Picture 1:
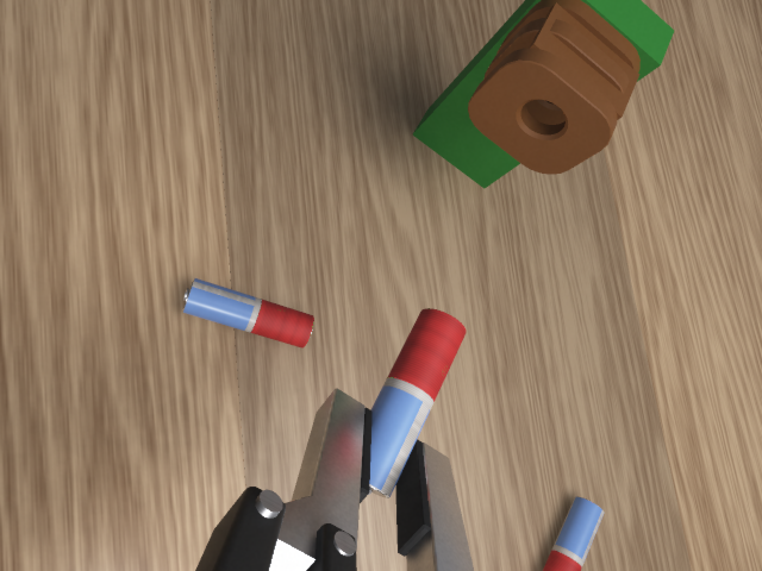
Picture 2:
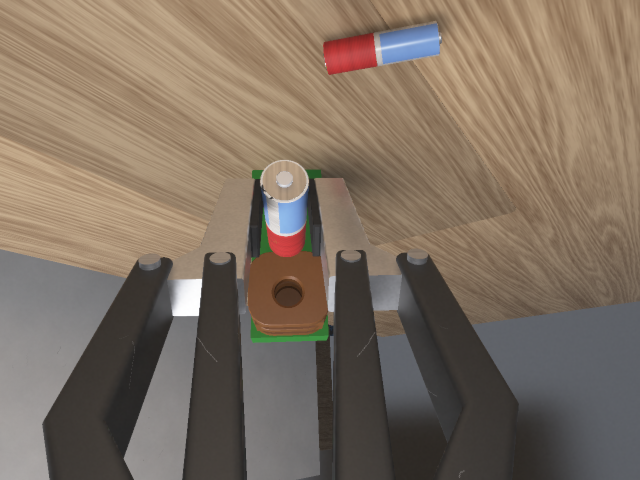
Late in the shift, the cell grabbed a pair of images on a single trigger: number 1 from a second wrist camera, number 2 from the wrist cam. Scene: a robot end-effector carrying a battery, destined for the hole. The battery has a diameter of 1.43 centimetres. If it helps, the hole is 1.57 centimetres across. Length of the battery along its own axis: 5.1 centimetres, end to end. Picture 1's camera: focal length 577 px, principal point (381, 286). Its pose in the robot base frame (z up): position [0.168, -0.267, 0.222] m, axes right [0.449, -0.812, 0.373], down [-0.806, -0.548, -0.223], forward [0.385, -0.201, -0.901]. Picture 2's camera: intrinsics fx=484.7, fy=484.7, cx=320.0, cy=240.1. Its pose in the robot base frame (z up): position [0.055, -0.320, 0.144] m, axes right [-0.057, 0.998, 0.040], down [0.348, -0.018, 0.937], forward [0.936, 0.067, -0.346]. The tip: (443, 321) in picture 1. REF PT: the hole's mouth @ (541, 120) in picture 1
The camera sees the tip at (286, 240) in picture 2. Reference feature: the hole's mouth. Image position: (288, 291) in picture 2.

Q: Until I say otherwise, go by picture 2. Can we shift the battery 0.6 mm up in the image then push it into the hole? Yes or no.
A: Yes. It's already straight, so go ahead.
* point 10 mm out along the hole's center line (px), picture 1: (531, 141)
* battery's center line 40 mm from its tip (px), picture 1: (381, 449)
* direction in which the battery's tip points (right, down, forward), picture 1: [0.44, -0.81, 0.38]
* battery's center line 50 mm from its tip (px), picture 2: (284, 180)
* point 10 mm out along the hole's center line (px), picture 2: (288, 287)
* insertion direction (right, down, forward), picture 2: [-0.06, 0.35, 0.94]
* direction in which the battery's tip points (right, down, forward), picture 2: [-0.05, 0.35, 0.94]
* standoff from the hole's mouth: 83.2 mm
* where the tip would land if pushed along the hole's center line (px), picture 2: (288, 292)
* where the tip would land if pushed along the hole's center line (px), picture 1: (542, 119)
